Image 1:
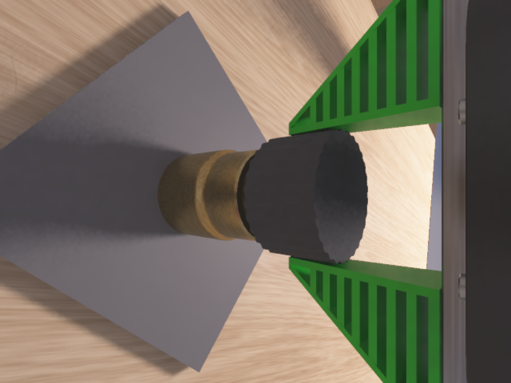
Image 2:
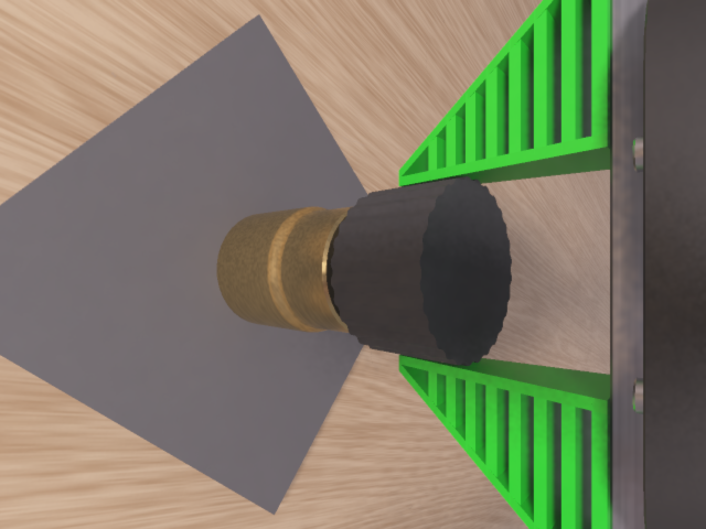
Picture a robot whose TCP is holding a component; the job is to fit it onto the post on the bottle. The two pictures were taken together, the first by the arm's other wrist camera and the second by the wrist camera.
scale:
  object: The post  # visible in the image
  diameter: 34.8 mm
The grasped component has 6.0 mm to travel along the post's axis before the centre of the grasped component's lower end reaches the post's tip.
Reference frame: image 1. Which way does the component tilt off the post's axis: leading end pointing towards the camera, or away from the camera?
towards

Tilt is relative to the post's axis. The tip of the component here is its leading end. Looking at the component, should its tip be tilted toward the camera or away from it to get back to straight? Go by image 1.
away
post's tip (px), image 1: (268, 195)
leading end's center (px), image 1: (281, 195)
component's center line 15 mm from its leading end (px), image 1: (319, 196)
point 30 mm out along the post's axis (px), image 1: (344, 196)
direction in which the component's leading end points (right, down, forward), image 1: [-0.77, 0.00, 0.63]
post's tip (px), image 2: (370, 270)
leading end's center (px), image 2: (388, 270)
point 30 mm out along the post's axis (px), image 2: (475, 271)
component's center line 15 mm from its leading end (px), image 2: (438, 270)
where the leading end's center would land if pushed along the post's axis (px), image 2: (370, 270)
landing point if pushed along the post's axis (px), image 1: (268, 195)

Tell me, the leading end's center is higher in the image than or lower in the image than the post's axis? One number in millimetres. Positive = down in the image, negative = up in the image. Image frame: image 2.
0.0

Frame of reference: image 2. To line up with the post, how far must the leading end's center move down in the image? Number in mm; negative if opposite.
0.0
